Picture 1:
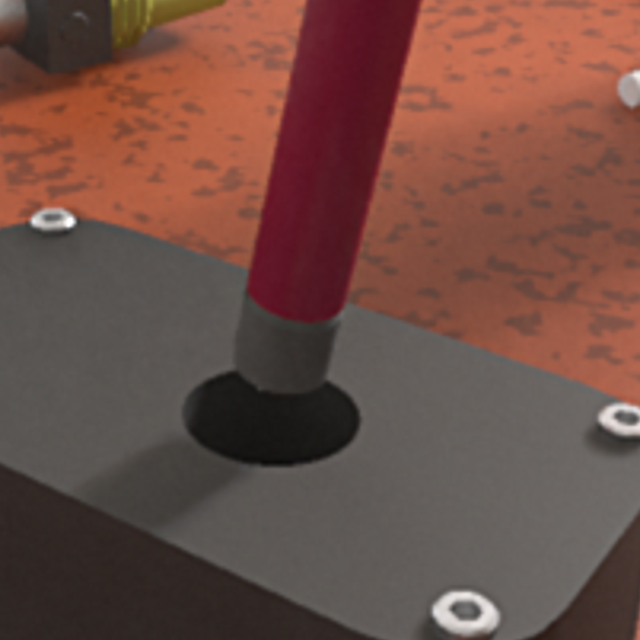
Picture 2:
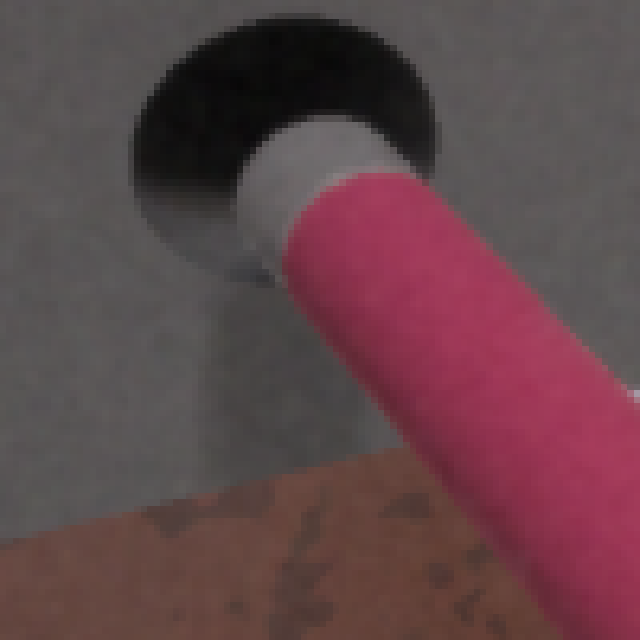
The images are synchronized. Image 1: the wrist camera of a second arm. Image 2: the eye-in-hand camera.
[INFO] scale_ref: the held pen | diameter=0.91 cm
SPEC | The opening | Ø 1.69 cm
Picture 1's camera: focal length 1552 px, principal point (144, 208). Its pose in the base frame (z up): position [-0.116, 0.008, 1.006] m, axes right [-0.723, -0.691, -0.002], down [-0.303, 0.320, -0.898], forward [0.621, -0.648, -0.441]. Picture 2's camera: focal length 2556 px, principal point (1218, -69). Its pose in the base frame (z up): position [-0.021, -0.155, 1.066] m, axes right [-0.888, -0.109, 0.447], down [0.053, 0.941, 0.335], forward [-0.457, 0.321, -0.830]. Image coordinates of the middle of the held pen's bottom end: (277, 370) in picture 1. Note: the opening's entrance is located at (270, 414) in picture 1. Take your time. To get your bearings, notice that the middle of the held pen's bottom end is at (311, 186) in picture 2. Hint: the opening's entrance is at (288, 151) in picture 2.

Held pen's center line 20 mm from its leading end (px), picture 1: (320, 188)
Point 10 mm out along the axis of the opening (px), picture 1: (274, 322)
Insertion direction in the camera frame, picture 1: [0.00, 0.90, 0.44]
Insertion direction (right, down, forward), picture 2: [-0.45, -0.33, 0.83]
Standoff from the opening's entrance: 0.0051 m
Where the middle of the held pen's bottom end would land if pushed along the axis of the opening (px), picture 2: (298, 150)
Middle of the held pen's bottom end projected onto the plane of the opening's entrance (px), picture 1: (275, 416)

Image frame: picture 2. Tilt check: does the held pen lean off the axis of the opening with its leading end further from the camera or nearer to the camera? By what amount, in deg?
Nearer, 2°

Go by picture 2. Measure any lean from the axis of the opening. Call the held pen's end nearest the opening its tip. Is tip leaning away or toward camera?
toward

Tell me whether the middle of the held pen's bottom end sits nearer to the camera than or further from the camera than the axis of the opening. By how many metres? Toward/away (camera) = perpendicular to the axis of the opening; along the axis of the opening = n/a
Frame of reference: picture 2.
Further, 0.0001 m

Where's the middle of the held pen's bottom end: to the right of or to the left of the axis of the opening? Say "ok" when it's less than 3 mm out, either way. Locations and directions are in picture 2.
ok

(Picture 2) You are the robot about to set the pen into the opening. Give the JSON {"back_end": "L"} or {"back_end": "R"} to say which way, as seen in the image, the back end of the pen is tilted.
{"back_end": "R"}

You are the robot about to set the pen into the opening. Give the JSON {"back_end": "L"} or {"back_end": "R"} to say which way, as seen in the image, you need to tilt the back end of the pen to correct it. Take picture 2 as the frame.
{"back_end": "L"}

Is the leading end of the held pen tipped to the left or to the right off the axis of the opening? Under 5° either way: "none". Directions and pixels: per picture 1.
Left
